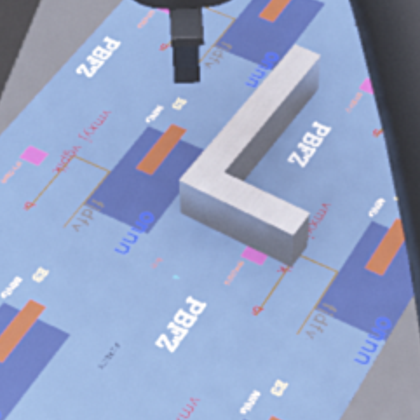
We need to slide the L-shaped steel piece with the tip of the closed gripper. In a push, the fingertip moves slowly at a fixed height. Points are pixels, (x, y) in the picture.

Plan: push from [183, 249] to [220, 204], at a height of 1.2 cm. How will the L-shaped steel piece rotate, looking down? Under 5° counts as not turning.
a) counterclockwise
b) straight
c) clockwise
b
